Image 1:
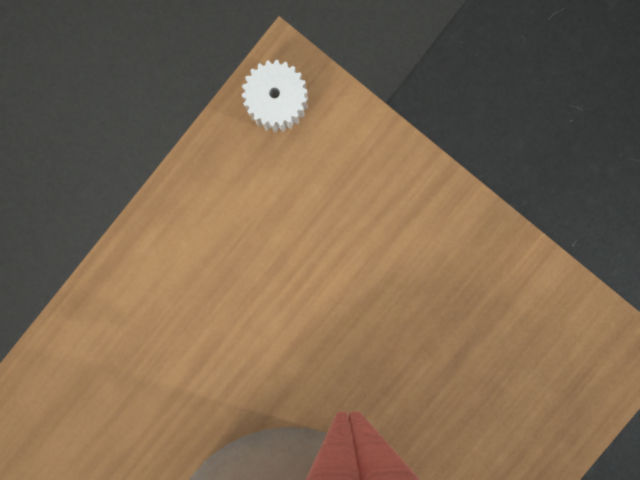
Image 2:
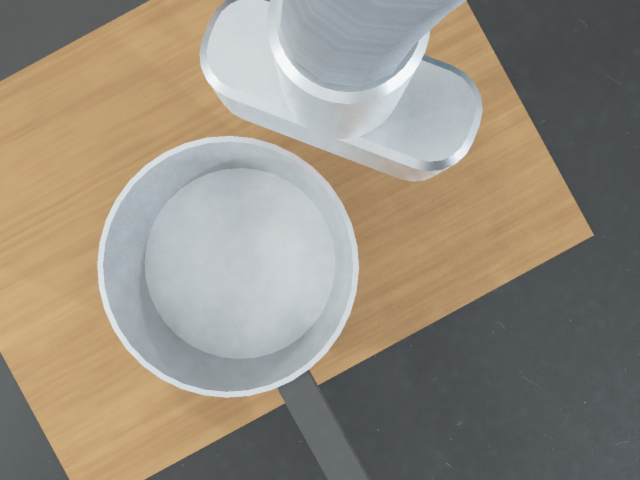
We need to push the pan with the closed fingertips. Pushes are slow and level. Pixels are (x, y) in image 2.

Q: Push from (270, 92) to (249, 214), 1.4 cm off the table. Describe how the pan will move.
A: It slides along with almost no turn.
